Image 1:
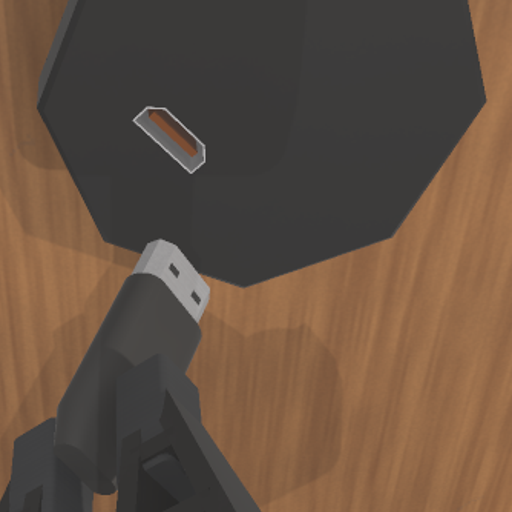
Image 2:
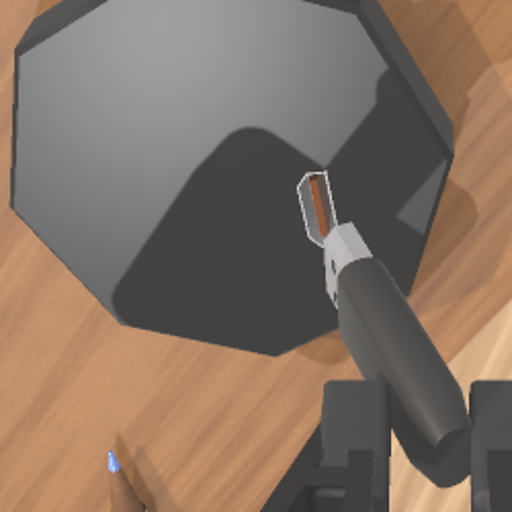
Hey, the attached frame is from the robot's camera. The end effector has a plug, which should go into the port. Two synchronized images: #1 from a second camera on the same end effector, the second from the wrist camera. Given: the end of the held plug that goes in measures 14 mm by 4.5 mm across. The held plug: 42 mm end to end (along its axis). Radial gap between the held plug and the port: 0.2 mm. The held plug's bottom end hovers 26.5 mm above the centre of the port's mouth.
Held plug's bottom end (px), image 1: (183, 269)
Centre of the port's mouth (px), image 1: (173, 137)
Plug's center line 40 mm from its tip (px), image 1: (90, 458)
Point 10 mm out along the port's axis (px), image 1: (177, 166)
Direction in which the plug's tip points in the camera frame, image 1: [0.37, -0.75, 0.55]
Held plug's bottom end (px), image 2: (338, 261)
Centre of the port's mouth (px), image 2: (318, 211)
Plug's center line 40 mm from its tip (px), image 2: (447, 447)
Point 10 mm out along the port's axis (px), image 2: (313, 243)
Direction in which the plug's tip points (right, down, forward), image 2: [-0.40, -0.68, 0.61]
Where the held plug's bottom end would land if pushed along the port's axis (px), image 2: (348, 172)
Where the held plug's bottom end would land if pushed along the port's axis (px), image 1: (173, 184)
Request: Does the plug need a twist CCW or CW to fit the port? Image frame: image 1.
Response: It needs a 7° twist CCW.
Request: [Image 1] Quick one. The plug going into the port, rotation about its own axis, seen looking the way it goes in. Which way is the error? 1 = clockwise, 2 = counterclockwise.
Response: 1
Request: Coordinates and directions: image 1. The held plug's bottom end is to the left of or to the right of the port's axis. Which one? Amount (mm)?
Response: Left, 1.0 mm
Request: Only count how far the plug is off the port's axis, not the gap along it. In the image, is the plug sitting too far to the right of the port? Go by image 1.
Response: No
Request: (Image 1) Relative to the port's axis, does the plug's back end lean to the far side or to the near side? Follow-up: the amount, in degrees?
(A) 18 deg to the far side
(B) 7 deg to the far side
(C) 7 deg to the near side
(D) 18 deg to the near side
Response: B
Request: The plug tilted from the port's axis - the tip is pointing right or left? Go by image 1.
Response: Right
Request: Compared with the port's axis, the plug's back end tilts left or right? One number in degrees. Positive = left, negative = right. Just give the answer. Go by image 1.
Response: 24
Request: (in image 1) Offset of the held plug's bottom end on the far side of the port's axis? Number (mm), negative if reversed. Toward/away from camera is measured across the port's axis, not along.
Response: 9.4
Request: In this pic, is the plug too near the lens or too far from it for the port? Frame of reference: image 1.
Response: Too far
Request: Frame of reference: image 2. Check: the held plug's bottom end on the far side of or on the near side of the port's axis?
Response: Near side
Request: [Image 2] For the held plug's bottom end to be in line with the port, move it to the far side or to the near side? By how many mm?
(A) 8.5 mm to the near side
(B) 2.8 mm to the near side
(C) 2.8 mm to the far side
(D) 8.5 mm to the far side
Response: D
